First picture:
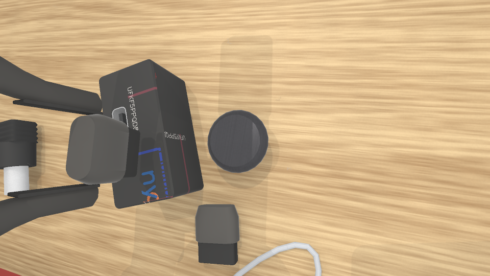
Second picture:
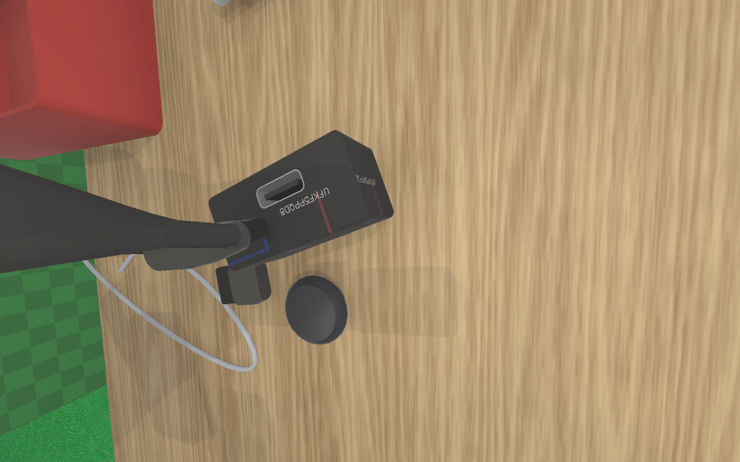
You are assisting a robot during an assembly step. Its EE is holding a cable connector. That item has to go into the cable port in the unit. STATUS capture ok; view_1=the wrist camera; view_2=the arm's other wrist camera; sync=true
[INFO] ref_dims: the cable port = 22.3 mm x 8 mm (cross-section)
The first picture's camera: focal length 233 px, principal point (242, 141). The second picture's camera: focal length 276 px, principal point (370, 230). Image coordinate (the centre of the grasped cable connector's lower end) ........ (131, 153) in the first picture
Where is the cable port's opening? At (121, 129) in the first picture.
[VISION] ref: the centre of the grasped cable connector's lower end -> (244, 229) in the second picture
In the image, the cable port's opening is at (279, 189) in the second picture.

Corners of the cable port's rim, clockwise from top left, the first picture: (112, 110), (124, 106), (130, 148), (117, 152)
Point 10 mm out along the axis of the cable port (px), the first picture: (105, 126)
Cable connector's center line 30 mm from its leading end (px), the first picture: (81, 147)
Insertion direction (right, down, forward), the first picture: [0.27, 0.08, 0.96]
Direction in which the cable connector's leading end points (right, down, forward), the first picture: [0.09, 0.12, 0.99]
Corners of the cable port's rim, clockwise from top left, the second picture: (255, 190), (298, 168), (304, 188), (261, 208)
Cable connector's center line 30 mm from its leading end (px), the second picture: (170, 255)
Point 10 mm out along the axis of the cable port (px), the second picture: (261, 187)
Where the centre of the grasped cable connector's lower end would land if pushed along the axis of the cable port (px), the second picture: (259, 227)
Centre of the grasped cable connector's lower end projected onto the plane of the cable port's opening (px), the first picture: (143, 153)
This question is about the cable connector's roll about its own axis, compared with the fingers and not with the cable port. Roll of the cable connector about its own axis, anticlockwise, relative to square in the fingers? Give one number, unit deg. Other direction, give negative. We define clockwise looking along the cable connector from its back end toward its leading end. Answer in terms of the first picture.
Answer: -1
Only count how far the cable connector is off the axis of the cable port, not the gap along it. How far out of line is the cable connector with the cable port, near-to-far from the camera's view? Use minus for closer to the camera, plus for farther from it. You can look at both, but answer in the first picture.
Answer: -15 mm
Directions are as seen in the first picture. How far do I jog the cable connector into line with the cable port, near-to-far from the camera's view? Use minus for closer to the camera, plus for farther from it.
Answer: +15 mm
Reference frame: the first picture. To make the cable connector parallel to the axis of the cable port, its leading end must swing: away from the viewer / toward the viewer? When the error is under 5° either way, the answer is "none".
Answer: Toward
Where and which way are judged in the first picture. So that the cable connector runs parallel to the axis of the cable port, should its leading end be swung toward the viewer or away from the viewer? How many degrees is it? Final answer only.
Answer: Toward, 10°
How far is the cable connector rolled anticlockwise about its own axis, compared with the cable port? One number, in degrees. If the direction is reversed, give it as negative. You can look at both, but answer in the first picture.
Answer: -14
